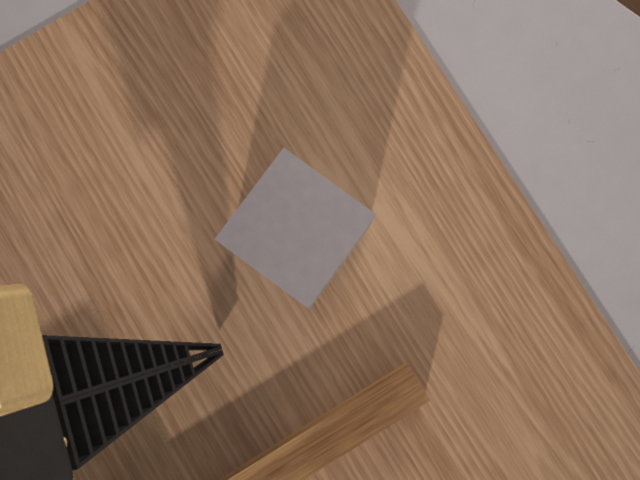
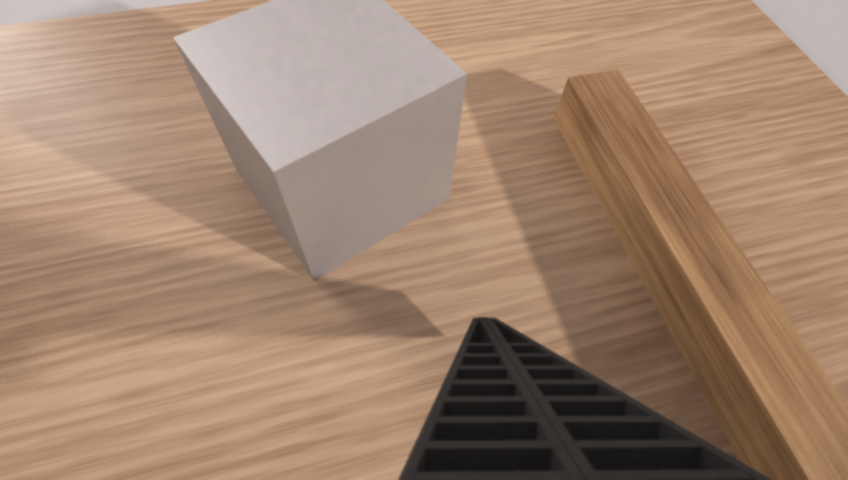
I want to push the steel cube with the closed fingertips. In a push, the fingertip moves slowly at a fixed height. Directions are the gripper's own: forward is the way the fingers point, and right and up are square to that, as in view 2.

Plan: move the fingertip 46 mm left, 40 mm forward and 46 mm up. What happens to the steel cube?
It slides along with almost no turn.

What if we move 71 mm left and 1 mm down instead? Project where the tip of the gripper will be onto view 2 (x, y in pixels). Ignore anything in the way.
(247, 338)

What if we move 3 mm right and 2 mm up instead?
(493, 329)
